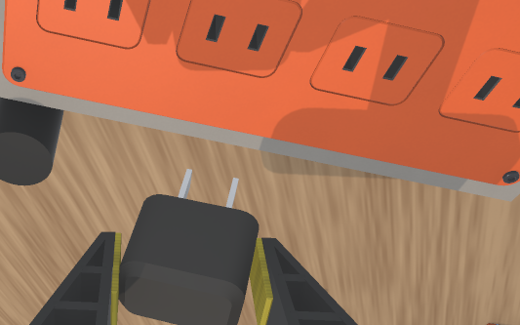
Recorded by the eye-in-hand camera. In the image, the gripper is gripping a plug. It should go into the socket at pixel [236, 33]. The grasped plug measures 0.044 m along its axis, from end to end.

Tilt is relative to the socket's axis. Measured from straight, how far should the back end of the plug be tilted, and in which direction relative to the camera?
4°, away from the camera
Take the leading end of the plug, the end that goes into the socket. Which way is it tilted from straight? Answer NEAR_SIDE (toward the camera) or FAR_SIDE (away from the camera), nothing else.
FAR_SIDE
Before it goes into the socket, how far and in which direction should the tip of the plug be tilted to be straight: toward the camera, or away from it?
4° toward the camera
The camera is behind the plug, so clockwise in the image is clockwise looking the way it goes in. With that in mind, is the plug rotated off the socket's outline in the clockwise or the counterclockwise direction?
It's rotated off in the counterclockwise direction.
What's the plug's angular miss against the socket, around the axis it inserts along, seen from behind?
11 degrees counterclockwise
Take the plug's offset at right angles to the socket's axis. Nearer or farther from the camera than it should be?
farther
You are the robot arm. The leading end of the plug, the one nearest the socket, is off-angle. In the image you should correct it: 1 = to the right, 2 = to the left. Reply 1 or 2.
2
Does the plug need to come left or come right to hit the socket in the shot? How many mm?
Right, 8.1 mm
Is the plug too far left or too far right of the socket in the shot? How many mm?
Left, 8.1 mm
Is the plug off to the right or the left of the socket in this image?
The left
